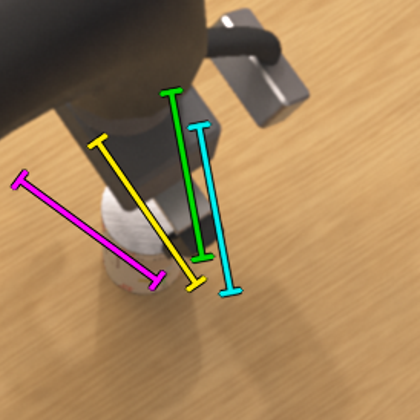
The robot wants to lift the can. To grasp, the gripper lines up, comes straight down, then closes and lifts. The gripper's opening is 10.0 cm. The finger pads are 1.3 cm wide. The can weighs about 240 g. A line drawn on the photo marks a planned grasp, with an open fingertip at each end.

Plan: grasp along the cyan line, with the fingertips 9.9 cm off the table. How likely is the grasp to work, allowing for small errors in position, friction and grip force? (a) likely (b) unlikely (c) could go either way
b
